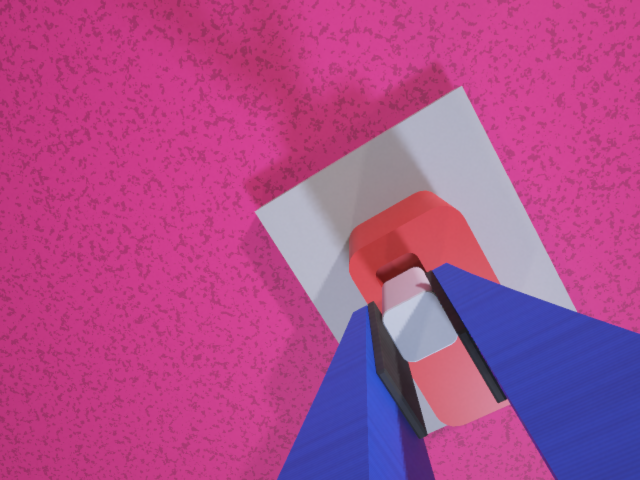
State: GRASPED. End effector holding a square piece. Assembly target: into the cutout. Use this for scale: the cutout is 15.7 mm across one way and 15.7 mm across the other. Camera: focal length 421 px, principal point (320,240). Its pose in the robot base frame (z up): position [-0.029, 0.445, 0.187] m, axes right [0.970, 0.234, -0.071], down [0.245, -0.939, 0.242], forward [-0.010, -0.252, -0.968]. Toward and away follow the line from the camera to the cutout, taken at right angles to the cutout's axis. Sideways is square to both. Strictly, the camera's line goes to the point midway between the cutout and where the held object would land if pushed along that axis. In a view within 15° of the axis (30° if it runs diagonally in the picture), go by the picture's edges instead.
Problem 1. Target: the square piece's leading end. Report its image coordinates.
(410,294)

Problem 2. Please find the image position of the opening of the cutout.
(403,279)

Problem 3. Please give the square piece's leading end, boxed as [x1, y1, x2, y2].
[378, 263, 442, 324]

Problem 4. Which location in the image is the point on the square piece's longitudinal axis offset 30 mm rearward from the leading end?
(418,323)

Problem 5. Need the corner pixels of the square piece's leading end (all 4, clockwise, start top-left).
(378,285), (419,263), (442,303), (401,324)

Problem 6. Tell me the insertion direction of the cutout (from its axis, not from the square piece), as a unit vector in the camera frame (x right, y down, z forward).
[0.07, -0.24, 0.97]

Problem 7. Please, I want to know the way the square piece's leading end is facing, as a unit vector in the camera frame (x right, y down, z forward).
[0.14, -0.11, 0.98]

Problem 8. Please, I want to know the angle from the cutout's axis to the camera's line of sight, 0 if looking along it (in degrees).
21 degrees

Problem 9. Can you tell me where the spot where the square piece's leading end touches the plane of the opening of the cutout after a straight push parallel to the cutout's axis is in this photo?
(406,285)

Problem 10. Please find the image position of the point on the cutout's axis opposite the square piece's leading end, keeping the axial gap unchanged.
(407,289)

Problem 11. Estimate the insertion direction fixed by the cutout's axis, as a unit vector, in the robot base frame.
[0.00, 0.00, -1.00]

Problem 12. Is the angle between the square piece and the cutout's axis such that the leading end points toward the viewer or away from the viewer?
Away

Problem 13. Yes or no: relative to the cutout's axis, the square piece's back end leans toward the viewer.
Yes

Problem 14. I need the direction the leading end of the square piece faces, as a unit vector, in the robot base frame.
[0.10, -0.11, -0.99]

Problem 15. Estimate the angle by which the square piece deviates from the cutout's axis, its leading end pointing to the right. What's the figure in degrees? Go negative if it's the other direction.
1

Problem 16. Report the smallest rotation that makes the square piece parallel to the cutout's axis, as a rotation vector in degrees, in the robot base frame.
[7, 6, 0]

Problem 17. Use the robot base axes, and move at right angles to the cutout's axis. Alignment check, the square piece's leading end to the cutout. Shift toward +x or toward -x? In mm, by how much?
-x, 1.4 mm

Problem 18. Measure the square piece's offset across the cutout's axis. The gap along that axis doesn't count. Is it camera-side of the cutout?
No.

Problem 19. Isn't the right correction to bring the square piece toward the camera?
Yes
